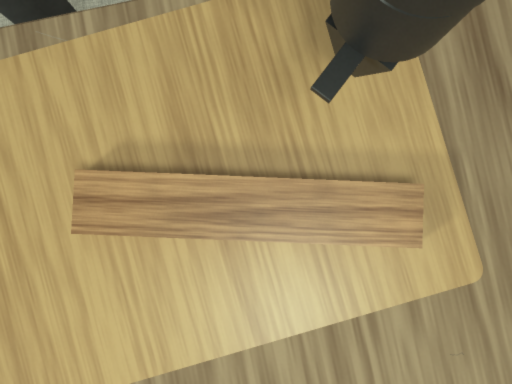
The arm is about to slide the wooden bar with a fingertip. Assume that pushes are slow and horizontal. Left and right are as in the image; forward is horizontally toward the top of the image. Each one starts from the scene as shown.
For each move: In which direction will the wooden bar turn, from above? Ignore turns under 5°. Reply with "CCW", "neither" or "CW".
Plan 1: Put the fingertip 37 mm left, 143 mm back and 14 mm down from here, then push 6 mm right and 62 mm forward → CCW
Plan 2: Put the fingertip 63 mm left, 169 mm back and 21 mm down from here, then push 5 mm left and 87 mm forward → CCW
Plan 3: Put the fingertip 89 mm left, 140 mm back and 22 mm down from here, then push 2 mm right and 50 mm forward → CW
